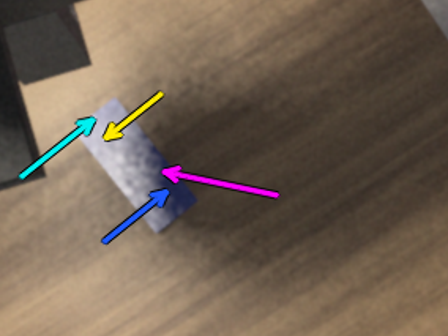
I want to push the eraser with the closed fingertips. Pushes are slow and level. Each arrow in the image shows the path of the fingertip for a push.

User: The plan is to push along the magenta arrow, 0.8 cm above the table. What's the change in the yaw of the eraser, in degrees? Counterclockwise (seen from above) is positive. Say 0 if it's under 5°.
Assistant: -22
